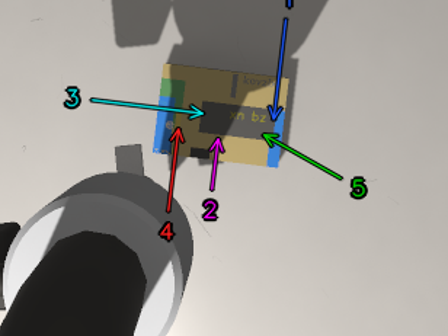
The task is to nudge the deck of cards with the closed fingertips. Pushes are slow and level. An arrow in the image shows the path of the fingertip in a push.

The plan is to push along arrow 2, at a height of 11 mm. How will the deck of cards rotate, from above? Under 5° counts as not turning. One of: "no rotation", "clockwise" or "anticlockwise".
no rotation
